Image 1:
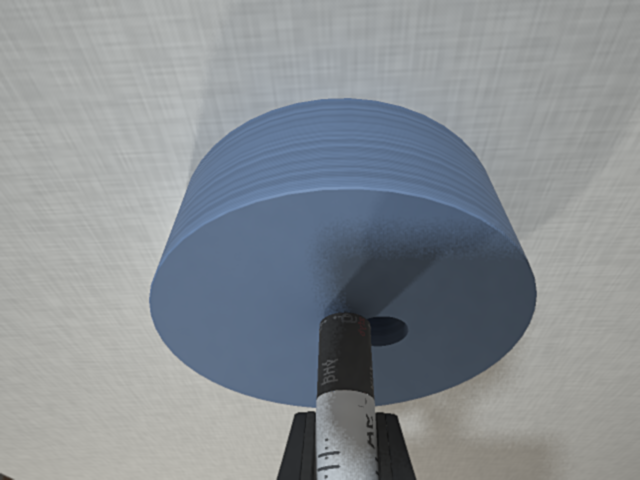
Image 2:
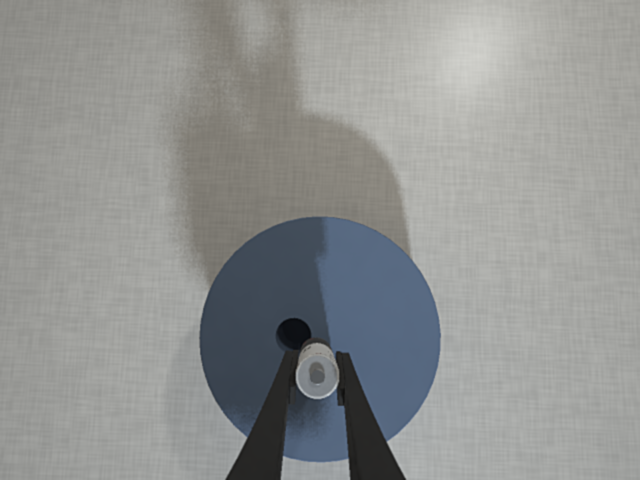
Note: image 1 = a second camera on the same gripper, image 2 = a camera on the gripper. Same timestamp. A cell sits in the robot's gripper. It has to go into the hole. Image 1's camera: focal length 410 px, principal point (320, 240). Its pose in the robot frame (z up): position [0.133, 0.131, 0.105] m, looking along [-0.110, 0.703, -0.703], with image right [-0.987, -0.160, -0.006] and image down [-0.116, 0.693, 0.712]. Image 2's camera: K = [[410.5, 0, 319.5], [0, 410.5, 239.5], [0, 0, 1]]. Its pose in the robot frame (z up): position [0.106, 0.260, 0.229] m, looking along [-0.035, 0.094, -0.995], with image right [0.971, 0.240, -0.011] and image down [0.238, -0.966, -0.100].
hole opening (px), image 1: (380, 332)
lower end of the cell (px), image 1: (344, 325)
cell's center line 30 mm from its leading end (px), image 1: (345, 437)
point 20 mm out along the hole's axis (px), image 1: (387, 398)
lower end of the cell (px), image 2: (316, 353)
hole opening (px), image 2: (293, 336)
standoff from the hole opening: 2 mm
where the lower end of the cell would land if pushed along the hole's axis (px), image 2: (316, 352)
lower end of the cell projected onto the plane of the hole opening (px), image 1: (344, 319)

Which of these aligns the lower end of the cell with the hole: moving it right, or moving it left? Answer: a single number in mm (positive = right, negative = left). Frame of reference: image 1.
10

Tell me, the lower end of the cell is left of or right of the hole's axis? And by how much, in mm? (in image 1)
left, 10 mm

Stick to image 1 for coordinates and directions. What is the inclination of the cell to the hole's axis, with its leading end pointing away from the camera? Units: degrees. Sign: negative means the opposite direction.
-1

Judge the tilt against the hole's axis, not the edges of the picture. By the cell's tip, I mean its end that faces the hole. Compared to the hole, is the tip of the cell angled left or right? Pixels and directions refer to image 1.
Right.

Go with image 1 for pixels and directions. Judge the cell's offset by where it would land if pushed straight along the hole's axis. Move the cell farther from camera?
Yes

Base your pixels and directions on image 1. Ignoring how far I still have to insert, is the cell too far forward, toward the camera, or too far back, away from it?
It's too far forward.
